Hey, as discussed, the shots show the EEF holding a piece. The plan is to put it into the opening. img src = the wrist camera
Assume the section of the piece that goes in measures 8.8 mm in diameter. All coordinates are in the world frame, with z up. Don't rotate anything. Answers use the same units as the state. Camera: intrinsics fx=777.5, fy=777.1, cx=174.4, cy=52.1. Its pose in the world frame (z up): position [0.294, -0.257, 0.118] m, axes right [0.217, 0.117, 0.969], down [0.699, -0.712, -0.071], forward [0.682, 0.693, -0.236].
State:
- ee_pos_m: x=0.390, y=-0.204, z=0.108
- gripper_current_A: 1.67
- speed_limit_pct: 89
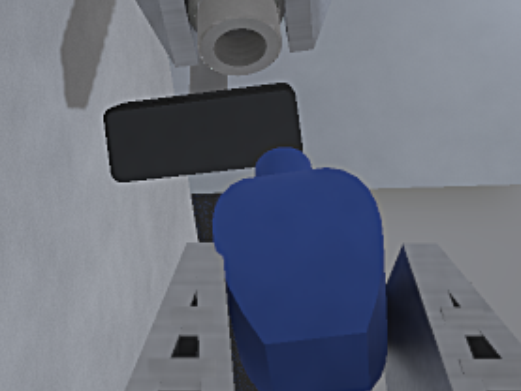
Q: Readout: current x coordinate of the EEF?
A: 0.390 m
